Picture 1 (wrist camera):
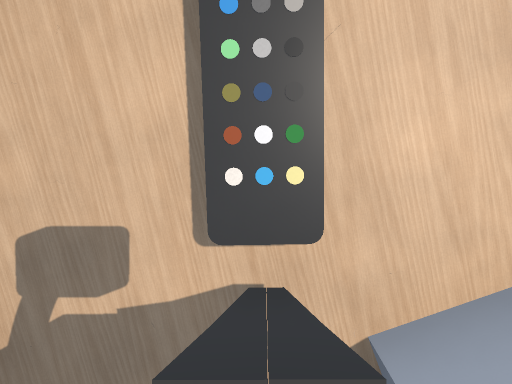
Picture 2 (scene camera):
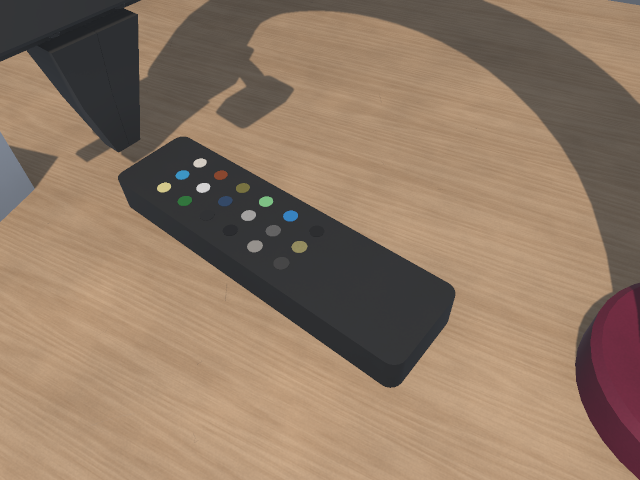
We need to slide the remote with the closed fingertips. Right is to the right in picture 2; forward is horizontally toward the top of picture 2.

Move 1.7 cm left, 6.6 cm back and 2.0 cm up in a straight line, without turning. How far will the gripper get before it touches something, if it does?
All the way
